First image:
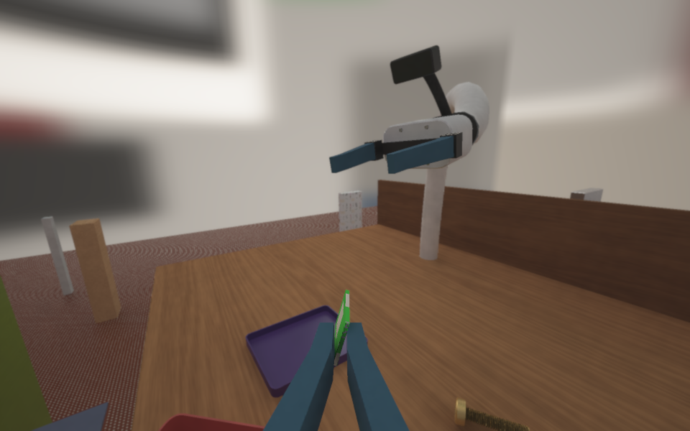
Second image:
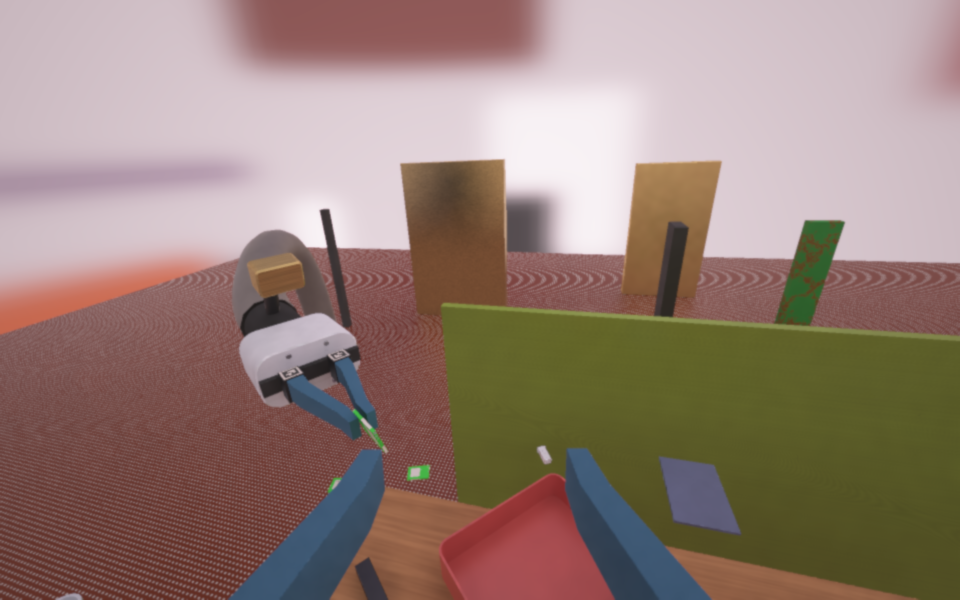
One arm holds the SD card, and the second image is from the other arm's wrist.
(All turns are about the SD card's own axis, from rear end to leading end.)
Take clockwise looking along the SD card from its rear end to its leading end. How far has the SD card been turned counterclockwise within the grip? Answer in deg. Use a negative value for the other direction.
-16
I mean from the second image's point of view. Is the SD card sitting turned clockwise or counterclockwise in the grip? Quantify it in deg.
16° counterclockwise
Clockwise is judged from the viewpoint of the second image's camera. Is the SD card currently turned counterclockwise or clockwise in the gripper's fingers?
Counterclockwise
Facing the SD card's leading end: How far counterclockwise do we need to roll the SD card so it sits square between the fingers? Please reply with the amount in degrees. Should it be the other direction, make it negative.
-16
